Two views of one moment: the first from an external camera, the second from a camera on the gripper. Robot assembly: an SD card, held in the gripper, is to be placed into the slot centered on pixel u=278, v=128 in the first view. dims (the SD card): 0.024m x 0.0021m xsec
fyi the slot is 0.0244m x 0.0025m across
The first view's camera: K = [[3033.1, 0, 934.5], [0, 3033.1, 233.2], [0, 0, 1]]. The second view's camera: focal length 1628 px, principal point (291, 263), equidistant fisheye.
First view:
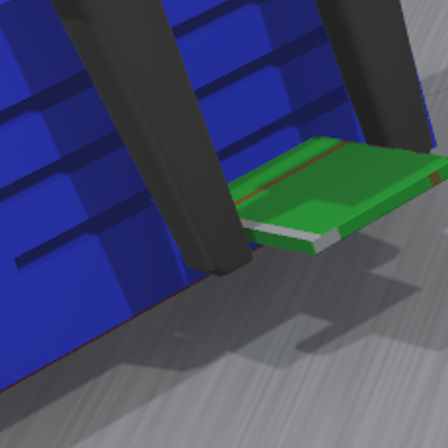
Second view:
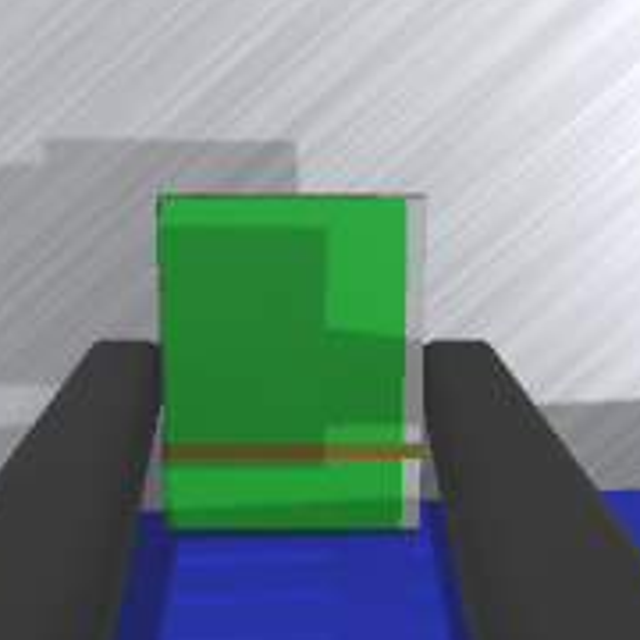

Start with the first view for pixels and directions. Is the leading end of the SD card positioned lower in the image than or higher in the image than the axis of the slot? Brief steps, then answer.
Leading end at (247, 180), slot at (278, 128)
Gap along the axis ≈ 1.7 mm
Pushed straight in, it lands at (240, 178)
Its miss has a component of 57.2 px down in the image
Scale that way ≈ 7.36 px/mm
Offset = 57.2 / 7.36 = 7.8 mm
Answer: Lower
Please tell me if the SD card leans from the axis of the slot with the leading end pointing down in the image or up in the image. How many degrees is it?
Down, 2°
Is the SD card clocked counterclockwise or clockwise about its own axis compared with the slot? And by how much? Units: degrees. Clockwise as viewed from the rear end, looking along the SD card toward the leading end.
Counterclockwise, 2°
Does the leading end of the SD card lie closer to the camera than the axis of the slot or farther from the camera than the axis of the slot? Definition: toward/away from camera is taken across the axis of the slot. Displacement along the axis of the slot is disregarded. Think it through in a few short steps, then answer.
The first view: leading end at (247, 180), slot at (278, 128)
The second view: leading end at (291, 525), slot at (204, 560)
Let g be the gap along the axis, d the offset away from the first view's camera, and s the offset downward in the first view
s ≈ 7.8 mm
In the first view it looks -2.5 mm out along the axis: 0.62 g + 0.78 d - 0.01 s = -2.5
In the second view it looks 2.7 mm out along the axis: 0.93 g + 0.24 d + 0.28 s = 2.7
Solving: g = 1.7 mm, d = -4.5 mm
Answer: Closer
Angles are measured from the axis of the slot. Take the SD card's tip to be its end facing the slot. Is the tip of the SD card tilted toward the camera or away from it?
away
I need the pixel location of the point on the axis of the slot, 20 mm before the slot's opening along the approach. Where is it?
(372, 148)
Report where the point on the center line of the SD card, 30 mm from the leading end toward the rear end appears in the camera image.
(377, 204)
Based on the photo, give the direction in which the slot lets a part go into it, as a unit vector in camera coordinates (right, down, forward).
[-0.76, -0.15, 0.63]
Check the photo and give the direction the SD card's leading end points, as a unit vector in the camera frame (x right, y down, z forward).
[-0.71, -0.11, 0.69]
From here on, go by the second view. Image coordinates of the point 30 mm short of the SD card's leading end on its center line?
(291, 217)
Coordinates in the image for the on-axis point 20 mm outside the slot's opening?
(189, 353)
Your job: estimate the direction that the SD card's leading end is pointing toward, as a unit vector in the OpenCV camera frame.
[0.00, 0.96, 0.27]
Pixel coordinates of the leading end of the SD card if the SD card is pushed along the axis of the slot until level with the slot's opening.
(292, 542)
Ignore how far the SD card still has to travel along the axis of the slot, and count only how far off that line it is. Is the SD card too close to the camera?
No.
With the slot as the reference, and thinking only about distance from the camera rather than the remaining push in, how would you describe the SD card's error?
Further from the camera than the target
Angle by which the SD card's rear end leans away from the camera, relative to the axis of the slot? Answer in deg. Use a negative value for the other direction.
-4
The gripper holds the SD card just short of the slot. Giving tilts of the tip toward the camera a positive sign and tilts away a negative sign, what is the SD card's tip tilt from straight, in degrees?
-4°
